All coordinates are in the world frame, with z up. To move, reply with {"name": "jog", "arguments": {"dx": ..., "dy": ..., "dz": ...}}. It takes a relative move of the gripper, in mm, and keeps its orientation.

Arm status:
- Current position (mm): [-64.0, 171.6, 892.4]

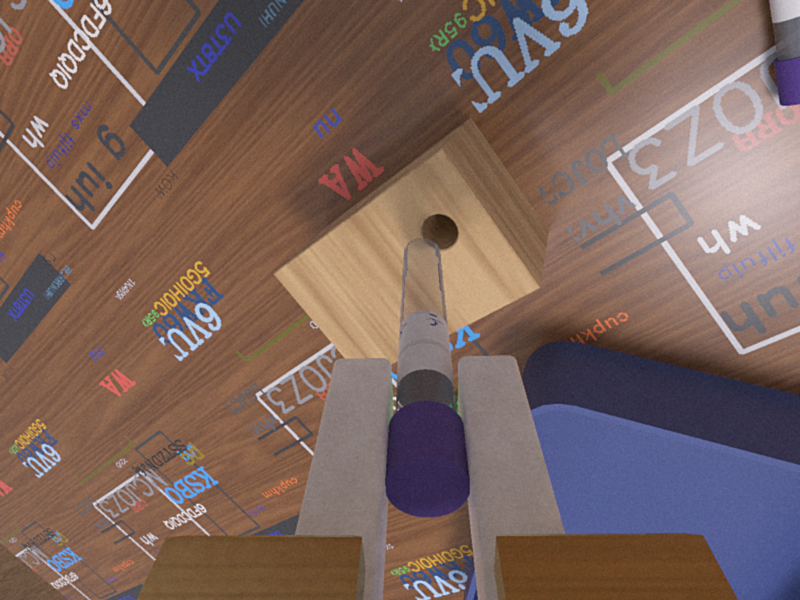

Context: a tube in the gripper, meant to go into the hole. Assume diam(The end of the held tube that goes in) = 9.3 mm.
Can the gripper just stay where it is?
{"name": "jog", "arguments": {"dx": 0.0, "dy": 0.0, "dz": 0.0}}
